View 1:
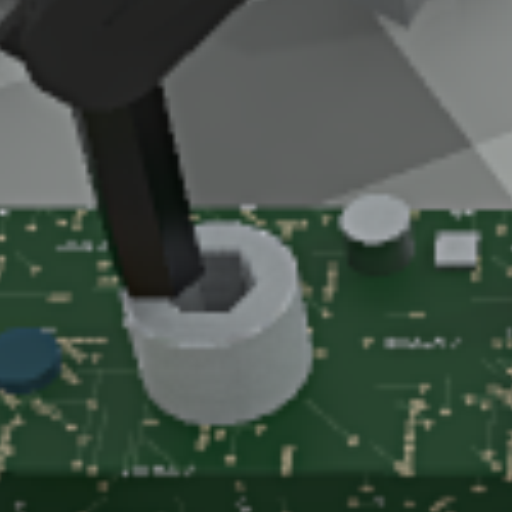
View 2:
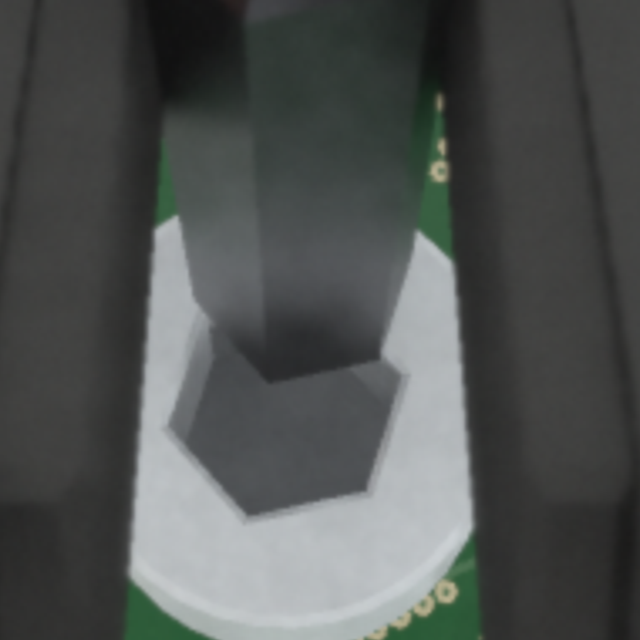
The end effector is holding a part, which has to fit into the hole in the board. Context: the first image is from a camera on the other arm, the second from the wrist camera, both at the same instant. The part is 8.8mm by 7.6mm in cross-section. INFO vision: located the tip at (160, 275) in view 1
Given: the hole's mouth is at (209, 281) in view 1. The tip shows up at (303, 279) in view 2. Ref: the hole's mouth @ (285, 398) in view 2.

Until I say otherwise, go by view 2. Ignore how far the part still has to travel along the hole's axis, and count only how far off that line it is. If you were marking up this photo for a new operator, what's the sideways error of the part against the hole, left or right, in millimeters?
Right, 1 mm
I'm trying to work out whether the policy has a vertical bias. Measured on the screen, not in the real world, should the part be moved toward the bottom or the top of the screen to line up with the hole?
Bottom
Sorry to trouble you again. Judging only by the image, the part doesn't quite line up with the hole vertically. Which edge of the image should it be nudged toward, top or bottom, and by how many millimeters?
Bottom, 4 mm
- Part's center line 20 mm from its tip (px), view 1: (121, 119)
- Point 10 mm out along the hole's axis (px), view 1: (192, 206)
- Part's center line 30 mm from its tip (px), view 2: (303, 65)
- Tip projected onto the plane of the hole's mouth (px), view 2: (303, 287)
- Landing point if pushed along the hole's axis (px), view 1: (163, 285)
